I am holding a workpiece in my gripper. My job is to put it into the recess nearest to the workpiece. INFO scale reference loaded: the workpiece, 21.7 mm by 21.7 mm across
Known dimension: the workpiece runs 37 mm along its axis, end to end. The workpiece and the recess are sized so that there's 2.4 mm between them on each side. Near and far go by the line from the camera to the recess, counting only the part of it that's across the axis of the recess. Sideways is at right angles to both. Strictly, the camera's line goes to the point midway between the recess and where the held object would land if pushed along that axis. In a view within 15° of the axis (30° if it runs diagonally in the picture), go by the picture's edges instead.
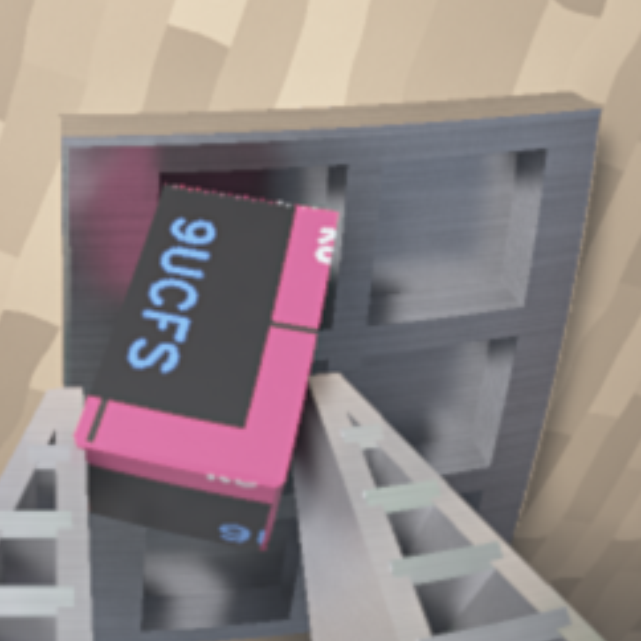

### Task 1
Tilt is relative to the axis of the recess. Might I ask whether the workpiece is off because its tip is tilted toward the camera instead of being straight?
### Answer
Yes
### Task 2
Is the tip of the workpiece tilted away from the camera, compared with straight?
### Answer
No
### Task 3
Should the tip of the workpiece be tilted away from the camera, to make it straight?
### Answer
Yes
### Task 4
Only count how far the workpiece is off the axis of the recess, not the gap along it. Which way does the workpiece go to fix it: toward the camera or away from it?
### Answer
Away from the camera, 5.8 mm.
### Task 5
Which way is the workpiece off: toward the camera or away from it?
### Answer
Toward the camera, 5.8 mm.
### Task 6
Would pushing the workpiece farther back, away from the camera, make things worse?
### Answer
No
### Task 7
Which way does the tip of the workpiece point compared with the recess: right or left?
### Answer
Right
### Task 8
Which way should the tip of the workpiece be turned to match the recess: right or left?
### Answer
Left
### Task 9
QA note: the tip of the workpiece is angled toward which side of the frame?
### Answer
Right
